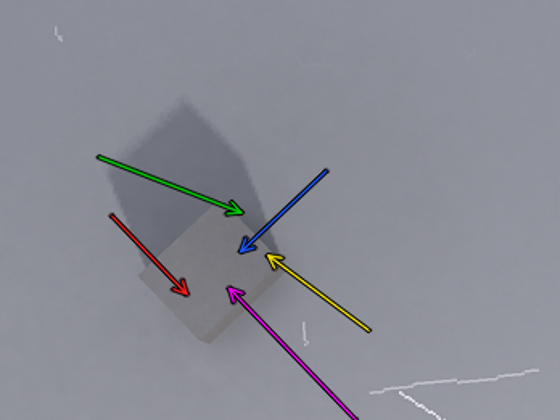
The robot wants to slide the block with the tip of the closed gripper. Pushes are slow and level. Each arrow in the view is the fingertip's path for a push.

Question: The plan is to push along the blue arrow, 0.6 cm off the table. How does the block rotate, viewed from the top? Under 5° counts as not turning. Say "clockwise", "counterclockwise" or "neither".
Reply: neither
